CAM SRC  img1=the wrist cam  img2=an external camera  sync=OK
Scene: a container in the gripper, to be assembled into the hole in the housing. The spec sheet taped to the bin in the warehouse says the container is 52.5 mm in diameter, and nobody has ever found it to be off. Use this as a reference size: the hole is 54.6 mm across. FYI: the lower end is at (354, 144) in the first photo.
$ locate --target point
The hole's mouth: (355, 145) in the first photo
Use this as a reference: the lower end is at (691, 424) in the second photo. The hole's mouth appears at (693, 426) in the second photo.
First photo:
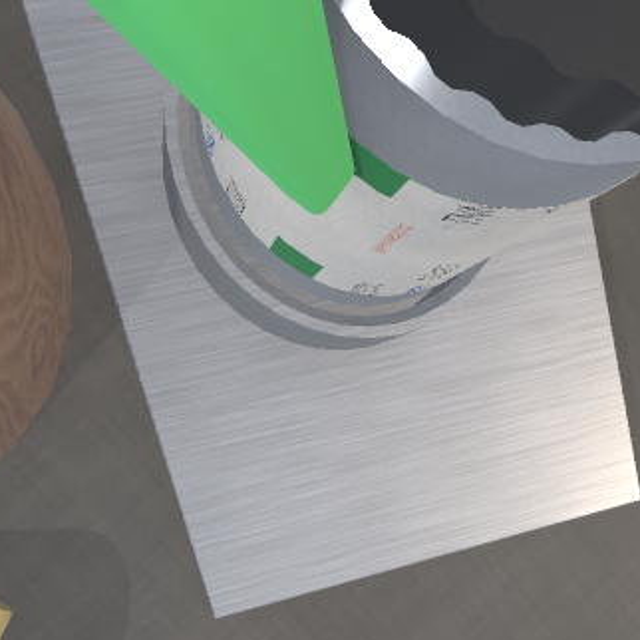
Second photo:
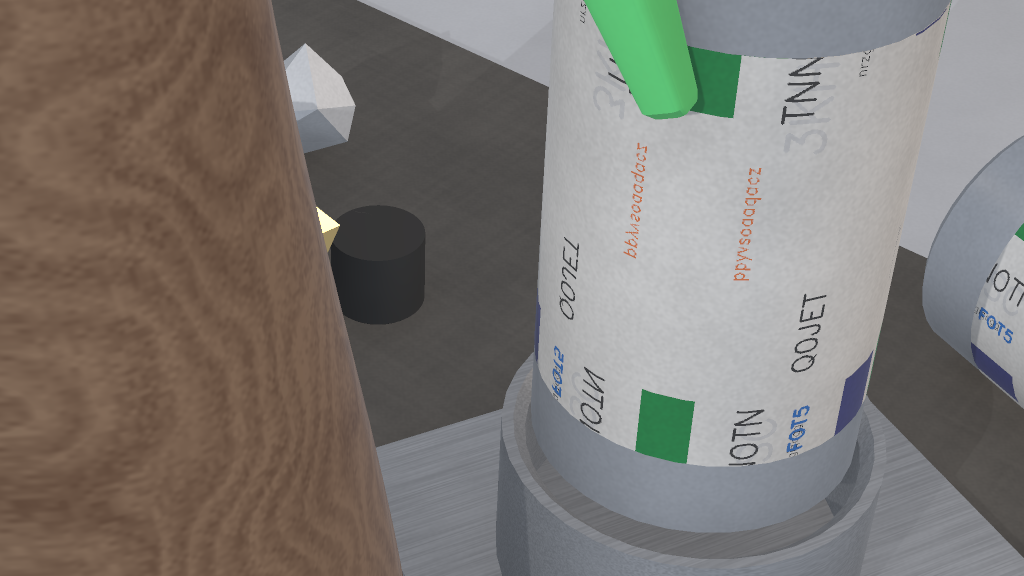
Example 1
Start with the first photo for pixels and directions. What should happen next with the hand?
It's lined up and straight, so guide it straight in.
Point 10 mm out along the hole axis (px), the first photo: (366, 129)
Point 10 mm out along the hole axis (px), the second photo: (699, 379)
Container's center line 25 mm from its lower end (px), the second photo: (707, 303)
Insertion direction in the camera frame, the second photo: [-0.04, 0.79, 0.61]
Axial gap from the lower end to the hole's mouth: 0.3 mm
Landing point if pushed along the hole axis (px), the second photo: (691, 425)
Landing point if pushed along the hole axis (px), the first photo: (353, 144)
